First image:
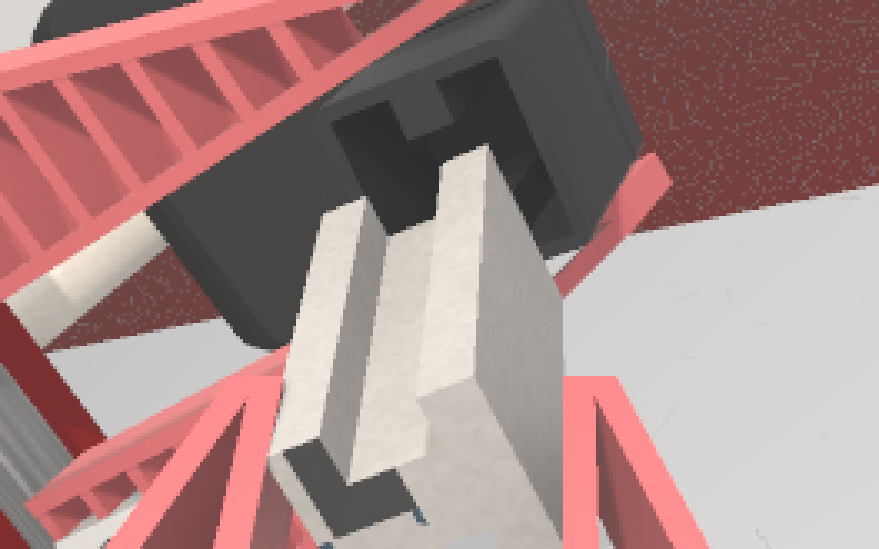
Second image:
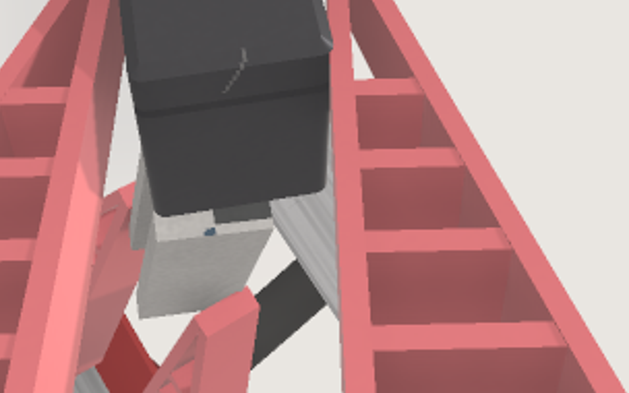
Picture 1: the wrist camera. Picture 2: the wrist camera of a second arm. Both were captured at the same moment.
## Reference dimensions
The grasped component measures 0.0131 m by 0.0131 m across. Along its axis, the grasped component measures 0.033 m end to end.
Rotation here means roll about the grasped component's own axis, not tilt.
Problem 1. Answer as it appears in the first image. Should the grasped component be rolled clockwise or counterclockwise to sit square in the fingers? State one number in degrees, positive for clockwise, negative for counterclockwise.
+24

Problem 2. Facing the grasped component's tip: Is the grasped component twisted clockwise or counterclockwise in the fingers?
Clockwise
